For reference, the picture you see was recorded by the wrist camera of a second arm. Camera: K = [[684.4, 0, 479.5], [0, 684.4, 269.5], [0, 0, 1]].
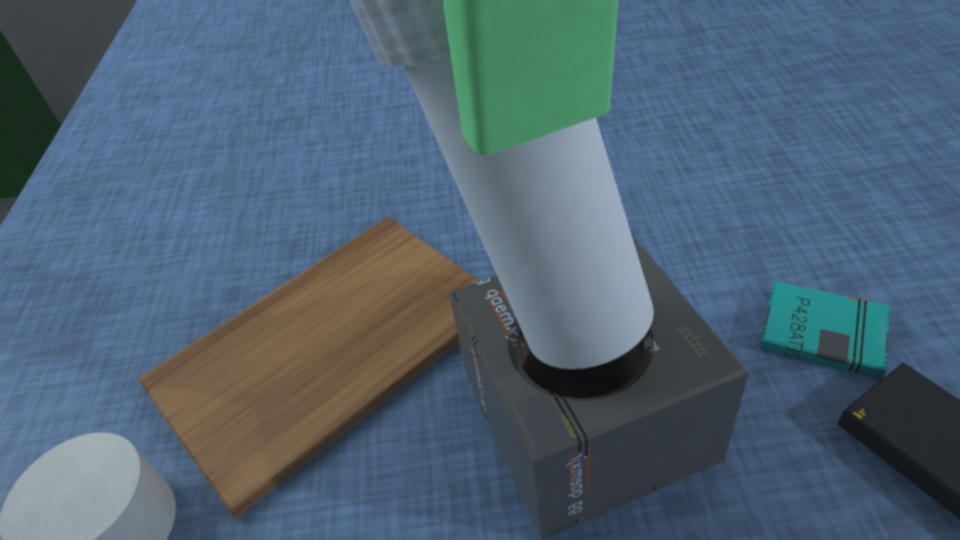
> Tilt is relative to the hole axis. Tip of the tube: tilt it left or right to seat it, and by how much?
Left by 16°
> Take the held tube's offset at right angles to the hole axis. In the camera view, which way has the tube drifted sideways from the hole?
To the right
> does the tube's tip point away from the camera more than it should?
no
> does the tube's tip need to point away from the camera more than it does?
yes
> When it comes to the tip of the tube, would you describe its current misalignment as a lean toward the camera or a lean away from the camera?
Toward
